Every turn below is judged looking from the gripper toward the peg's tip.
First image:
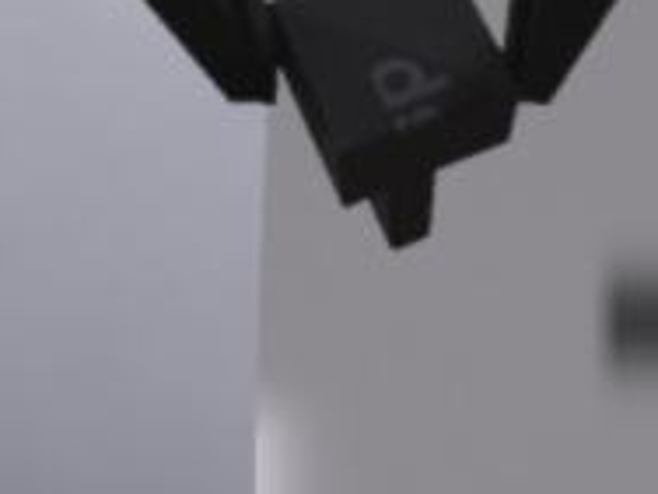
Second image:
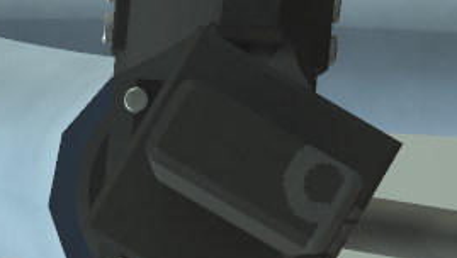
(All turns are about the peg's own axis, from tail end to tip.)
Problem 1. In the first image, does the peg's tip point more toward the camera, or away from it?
away
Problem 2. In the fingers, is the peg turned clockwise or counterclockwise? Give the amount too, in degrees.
counterclockwise, 25°
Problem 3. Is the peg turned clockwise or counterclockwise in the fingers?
counterclockwise
